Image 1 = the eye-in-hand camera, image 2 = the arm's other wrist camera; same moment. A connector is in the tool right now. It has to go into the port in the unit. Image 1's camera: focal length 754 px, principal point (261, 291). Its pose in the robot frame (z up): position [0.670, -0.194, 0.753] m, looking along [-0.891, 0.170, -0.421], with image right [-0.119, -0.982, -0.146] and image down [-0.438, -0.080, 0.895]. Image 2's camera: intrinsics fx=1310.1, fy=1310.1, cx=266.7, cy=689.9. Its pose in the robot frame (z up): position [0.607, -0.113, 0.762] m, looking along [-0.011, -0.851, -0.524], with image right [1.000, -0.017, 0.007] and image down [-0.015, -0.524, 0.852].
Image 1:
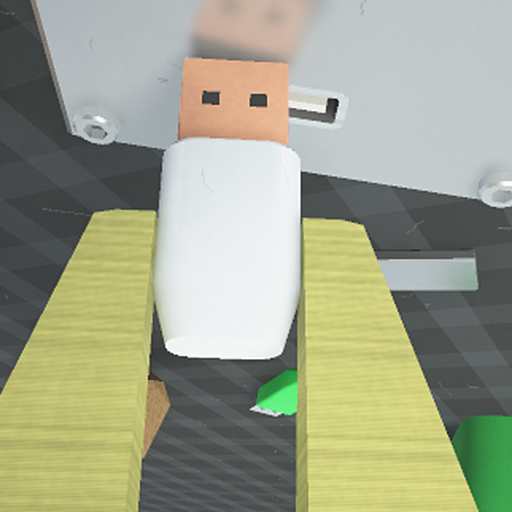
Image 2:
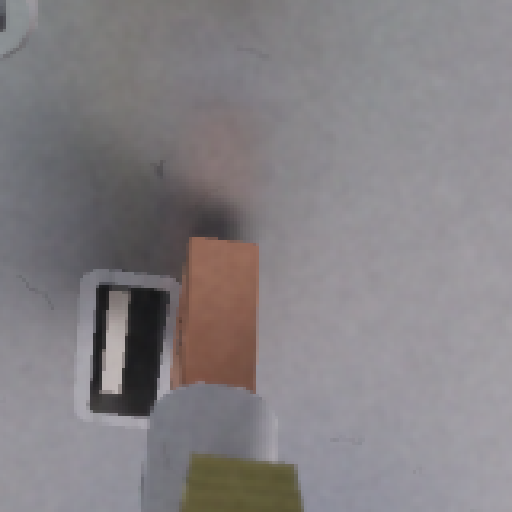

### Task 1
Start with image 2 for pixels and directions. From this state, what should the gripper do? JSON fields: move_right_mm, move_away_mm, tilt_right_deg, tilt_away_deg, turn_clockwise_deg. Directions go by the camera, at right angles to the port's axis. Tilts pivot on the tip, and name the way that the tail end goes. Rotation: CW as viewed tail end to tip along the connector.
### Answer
{"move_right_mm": -5.7, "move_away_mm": 6.1, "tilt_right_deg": 1, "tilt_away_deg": -7, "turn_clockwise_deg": 0}
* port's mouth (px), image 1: (287, 103)
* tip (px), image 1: (235, 72)
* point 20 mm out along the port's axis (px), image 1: (263, 245)
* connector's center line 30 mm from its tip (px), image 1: (225, 309)
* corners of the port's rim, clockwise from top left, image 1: (238, 82), (340, 98), (334, 124), (237, 108)
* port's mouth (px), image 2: (127, 353)
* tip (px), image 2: (213, 301)
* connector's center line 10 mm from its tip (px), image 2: (207, 426)
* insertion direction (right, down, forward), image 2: [-0.01, -0.85, 0.52]
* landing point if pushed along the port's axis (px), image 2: (213, 292)
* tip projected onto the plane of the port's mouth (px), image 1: (237, 66)
